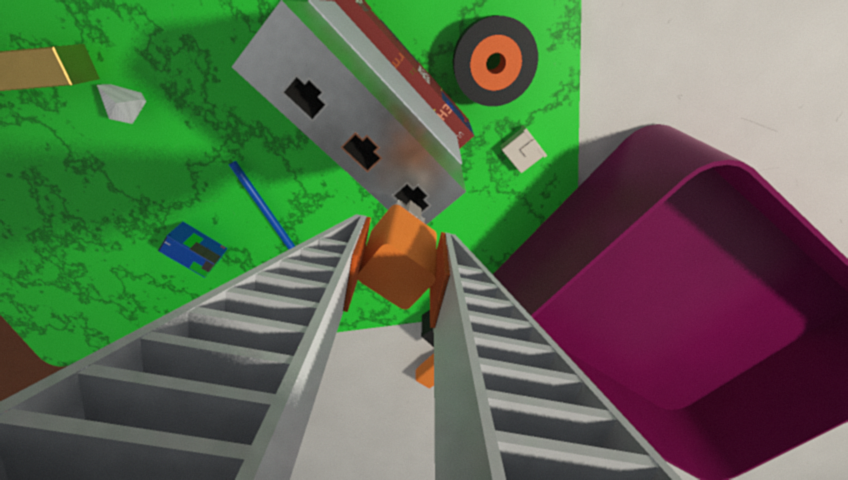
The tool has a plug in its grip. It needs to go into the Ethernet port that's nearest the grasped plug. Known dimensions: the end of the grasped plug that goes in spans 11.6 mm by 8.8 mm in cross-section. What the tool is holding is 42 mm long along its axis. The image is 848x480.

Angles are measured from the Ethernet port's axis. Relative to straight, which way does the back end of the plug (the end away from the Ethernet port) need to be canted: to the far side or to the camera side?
Far side
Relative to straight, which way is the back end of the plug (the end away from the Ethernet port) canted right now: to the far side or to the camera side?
Camera side
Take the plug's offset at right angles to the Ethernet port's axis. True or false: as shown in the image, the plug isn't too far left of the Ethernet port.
False
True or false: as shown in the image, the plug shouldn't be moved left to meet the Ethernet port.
True
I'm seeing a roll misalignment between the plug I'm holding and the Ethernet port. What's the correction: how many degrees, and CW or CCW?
8° CW
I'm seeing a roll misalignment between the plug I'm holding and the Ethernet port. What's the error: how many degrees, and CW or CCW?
8° CCW
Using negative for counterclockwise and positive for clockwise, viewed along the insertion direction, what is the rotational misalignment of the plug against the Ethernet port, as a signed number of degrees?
-8°
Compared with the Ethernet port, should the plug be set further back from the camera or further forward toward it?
Further forward
